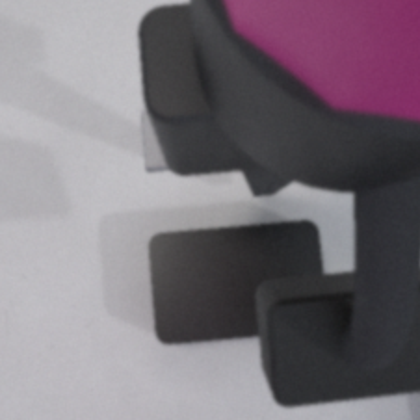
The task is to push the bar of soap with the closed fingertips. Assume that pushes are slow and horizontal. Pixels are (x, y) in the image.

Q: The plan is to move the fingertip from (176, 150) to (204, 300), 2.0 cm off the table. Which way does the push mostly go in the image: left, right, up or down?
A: down

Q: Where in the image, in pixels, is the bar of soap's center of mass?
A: (236, 281)

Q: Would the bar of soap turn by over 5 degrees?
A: Yes
